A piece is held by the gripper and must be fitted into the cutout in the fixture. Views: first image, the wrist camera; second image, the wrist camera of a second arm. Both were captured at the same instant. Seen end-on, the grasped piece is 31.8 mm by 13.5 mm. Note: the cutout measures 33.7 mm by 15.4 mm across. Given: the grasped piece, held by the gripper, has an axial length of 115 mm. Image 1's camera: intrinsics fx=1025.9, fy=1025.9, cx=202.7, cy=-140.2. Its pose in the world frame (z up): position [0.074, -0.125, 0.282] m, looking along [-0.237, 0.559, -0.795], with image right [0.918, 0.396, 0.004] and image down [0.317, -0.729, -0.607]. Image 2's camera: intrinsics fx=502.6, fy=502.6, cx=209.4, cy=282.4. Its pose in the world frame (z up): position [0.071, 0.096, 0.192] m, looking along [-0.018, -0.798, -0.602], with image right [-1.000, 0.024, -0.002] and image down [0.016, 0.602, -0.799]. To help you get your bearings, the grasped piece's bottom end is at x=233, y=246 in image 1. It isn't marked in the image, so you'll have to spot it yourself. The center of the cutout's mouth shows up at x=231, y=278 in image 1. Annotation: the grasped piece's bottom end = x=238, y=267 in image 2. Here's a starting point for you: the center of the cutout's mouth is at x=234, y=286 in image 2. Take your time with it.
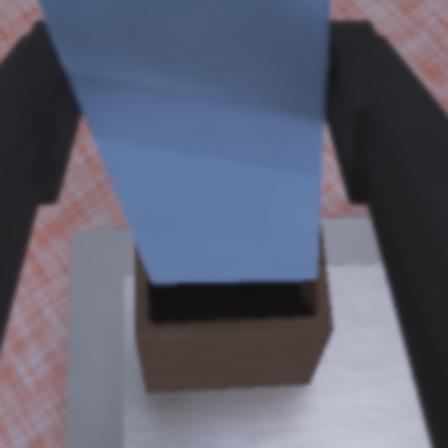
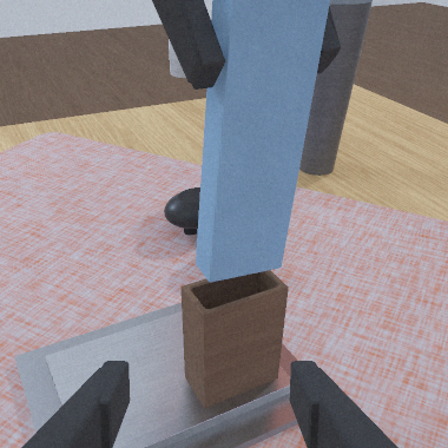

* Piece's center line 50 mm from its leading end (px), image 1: x=216, y=148
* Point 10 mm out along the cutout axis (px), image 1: x=232, y=263
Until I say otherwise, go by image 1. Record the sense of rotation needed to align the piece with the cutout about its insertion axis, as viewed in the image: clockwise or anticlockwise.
anticlockwise
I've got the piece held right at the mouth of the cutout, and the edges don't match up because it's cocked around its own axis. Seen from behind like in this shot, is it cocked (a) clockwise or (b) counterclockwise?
a
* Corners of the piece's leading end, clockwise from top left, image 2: x=197, y=266, x=264, y=253, x=278, y=268, x=210, y=283
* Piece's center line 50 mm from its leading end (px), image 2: x=253, y=144
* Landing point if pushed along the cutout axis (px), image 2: x=237, y=290
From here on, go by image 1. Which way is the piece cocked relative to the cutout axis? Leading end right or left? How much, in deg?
Right, 4.5 deg
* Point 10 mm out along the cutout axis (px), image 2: x=235, y=266
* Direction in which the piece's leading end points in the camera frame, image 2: [-0.07, 0.82, 0.57]
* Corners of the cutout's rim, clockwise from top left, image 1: x=147, y=243, x=310, y=235, x=318, y=314, x=148, y=323
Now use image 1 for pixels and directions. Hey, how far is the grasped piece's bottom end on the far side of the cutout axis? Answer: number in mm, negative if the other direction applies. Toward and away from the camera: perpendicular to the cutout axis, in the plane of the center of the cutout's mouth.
+2.8
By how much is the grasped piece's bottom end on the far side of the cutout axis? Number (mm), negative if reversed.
+2.8
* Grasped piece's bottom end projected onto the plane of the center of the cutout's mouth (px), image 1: x=231, y=263
